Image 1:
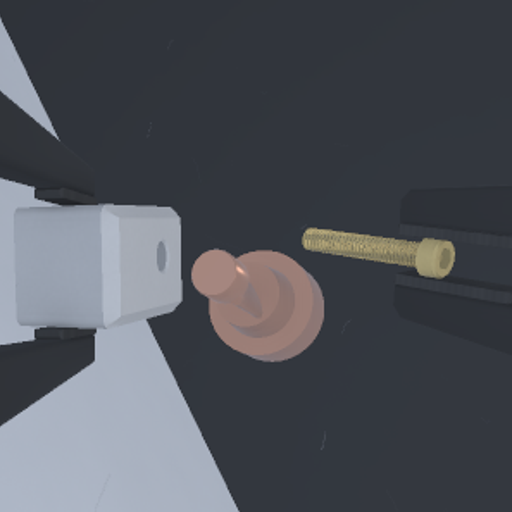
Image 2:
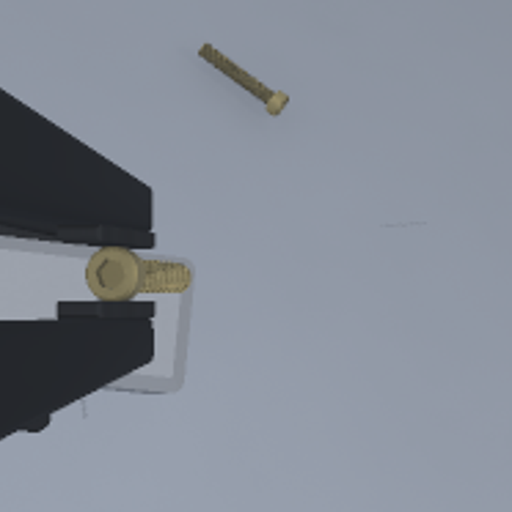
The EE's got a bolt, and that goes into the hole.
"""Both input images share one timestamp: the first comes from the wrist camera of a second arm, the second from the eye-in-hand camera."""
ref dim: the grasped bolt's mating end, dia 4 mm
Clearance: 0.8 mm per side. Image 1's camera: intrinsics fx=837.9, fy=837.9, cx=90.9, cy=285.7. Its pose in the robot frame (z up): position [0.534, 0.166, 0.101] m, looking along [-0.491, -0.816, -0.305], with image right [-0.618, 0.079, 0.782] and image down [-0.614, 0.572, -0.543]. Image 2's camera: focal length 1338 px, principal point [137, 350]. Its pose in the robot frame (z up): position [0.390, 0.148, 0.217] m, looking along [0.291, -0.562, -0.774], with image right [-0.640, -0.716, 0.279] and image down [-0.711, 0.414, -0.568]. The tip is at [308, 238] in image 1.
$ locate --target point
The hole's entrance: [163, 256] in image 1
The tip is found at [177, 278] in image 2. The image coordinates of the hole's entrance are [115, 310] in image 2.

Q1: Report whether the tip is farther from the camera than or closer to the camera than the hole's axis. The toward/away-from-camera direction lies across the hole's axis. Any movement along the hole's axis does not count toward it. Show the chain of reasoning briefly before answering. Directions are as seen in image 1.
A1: Tip at [308, 238], hole at [163, 256]
Gap along the axis ≈ 25.6 mm
Pushed straight in, it lands at [172, 241]
Its miss has a component of 9.0 px farther from the camera
Scale that way ≈ 1.94 px/mm
Offset = 9.0 / 1.94 = 4.6 mm
=> farther

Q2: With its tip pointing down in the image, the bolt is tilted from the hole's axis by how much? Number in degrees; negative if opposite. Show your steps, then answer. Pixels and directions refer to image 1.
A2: Tip at [308, 238]
20 mm back along its center line: [412, 254]
If it were straight, that would be at [431, 236]
The difference has a component of 16.9 px down in the image
At about 6.23 px/mm, that's 16.9 / 6.23 = 2.7 mm
Its back end leans asin(2.7 / 20) = 8° that way, so its tip points up in the image
=> -8

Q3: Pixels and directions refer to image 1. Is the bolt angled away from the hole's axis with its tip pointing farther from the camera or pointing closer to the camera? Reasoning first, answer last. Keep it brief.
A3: If it were straight, the bolt would be seen about 78° from end-on
It's seen about 53° from end-on
Its back end leans 78 - 53 = 25° closer to the camera, so its tip points farther from the camera
=> farther

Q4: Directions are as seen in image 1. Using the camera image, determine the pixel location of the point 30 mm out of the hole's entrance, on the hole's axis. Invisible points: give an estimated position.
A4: [329, 255]

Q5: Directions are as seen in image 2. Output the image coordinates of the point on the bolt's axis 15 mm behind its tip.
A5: [140, 275]

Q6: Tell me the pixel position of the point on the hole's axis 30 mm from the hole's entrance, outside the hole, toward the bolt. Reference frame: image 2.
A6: [144, 292]

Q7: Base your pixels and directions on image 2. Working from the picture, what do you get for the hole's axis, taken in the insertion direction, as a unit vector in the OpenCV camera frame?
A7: [-0.14, 0.05, 0.99]

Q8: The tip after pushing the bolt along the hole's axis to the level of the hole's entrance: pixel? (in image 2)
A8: [148, 295]

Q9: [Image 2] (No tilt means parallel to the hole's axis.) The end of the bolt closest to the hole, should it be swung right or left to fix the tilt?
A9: It should be swung left.
